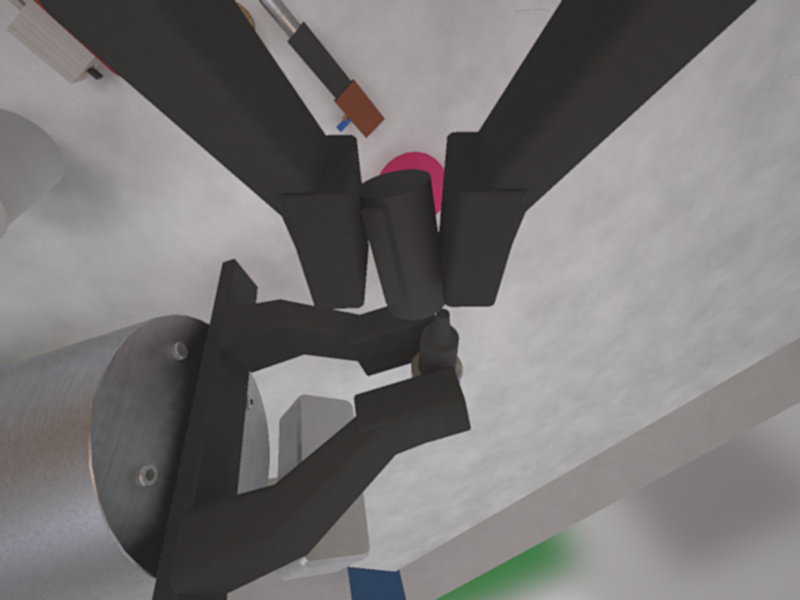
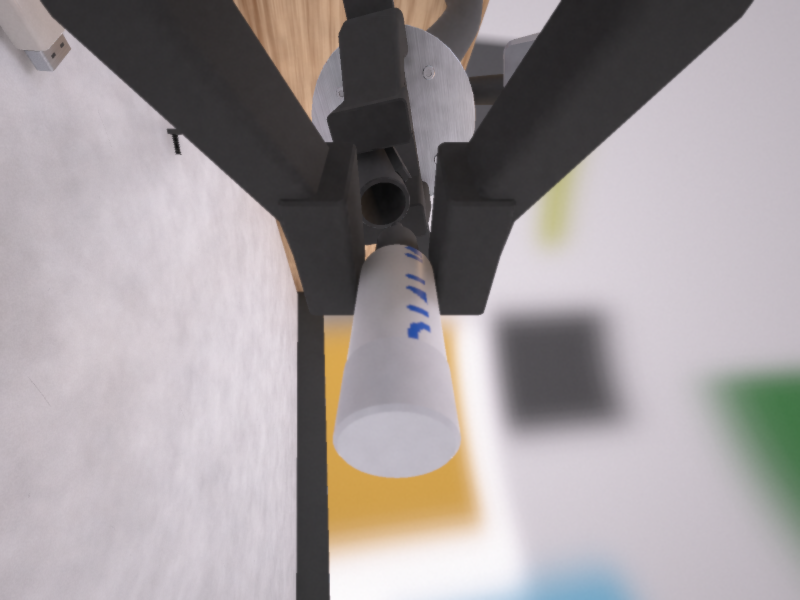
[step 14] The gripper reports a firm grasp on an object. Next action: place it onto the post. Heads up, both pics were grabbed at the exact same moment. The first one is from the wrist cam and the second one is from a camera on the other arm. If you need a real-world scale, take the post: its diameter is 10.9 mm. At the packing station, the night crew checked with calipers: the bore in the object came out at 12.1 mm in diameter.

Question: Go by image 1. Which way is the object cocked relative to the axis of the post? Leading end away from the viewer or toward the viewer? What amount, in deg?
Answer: Toward, 10 degrees

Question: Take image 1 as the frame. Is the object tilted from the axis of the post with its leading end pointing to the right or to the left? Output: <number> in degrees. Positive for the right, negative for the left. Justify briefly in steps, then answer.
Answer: Leading end at [417, 301]
20 mm back along its center line: [401, 225]
If it were straight, that would be at [418, 233]
The difference has a component of 18.7 px to the left
At about 4.94 px/mm, that's 18.7 / 4.94 = 3.8 mm
Its tail end leans asin(3.8 / 20) = 11° that way, so its leading end points to the right
=> 11

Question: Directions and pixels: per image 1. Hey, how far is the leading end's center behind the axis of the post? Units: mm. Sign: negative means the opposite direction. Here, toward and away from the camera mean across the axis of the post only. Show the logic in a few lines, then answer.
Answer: Image 1: leading end at [417, 301], post at [443, 313]
Image 2: leading end at [383, 204], post at [396, 227]
Let g be the gap along the axis, d the offset away from image 1's camera, and s the offset to the right in image 1
s ≈ -6.4 mm
In image 1 it looks 2.2 mm out along the axis: 0.65 g + 0.76 d + 0.04 s = 2.2
In image 2 it looks -3.6 mm across the axis (right is positive): -0.95 d + 0.31 s = -3.6
Solving: g = 1.8 mm, d = 1.7 mm
=> 1.7
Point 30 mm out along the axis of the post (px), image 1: [455, 202]
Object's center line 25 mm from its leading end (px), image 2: [368, 165]
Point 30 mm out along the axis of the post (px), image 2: [396, 189]
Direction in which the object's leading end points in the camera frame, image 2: [0.21, 0.68, -0.70]
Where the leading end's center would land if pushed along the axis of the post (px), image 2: [382, 207]
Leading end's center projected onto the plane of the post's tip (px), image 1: [416, 306]
